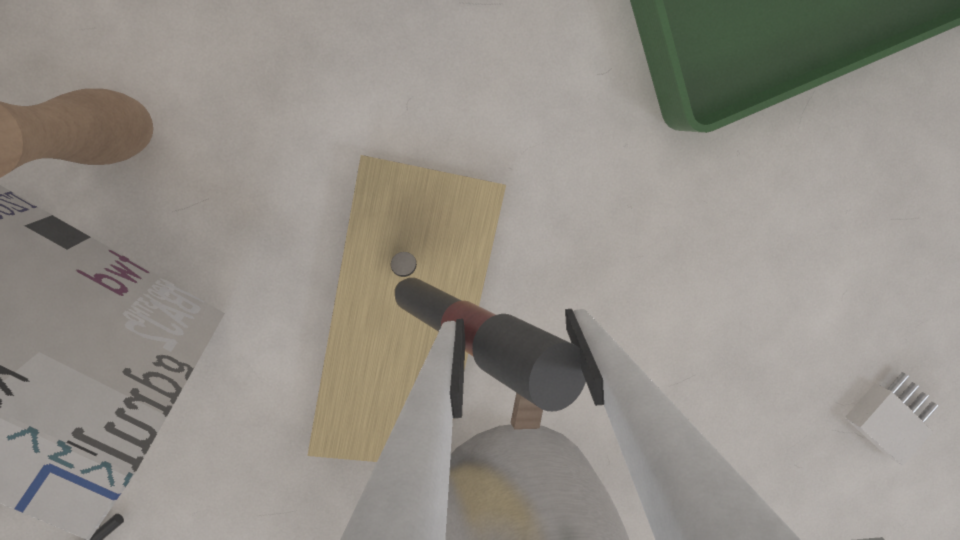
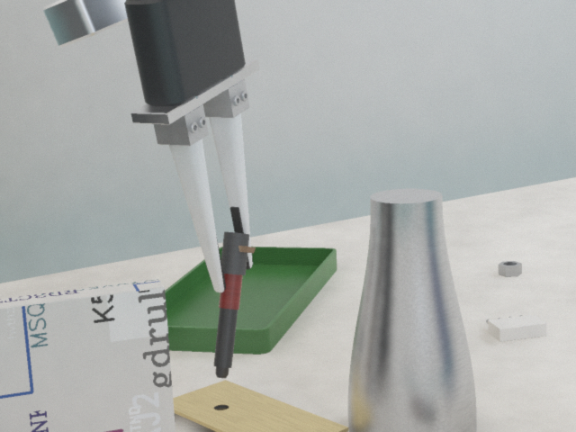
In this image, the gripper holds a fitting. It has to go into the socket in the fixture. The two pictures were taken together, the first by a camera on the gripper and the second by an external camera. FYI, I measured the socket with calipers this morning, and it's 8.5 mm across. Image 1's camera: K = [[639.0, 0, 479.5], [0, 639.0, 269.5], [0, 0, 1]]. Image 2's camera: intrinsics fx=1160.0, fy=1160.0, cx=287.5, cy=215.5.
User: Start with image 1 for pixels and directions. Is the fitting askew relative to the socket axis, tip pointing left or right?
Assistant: Left
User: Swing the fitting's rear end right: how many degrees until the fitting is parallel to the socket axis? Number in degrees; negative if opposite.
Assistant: -17
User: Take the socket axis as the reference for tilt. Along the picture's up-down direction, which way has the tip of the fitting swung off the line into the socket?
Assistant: Downward
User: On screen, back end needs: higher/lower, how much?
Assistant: Lower, 2°
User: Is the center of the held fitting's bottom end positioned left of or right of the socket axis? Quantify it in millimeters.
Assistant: 2.1 mm left
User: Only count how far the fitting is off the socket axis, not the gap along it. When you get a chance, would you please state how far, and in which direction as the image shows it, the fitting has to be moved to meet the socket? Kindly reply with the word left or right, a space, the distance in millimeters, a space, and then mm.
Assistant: right 2.1 mm
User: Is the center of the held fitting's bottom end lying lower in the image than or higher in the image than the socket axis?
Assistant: Lower
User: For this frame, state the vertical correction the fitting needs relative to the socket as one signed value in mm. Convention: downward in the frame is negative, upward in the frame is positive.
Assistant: +3.3 mm
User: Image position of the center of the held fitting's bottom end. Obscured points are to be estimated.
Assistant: (402, 289)
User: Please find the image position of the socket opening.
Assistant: (403, 264)
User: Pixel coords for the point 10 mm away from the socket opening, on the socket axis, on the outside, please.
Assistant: (406, 271)
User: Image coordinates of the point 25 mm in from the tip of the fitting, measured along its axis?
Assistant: (438, 309)
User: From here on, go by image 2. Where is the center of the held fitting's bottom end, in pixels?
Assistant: (221, 377)
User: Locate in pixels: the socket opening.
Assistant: (221, 407)
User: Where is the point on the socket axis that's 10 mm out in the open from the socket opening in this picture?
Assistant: (220, 390)
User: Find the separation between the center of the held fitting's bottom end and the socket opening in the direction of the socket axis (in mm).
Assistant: 19.1
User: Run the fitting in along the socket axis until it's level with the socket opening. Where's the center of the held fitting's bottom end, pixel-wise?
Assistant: (223, 409)
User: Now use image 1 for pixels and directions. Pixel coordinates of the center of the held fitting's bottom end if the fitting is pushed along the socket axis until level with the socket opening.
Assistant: (397, 274)
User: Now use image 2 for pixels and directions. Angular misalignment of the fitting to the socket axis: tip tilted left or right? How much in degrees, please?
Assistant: 10° left
